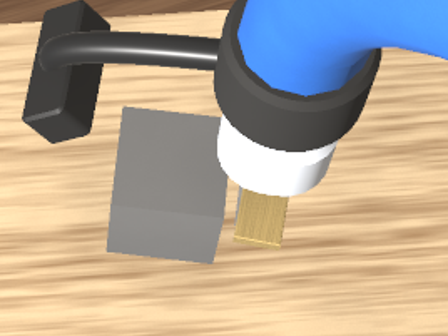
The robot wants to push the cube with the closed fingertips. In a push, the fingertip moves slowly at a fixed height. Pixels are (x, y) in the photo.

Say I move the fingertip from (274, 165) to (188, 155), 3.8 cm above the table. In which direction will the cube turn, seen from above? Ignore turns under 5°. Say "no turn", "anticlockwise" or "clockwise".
anticlockwise
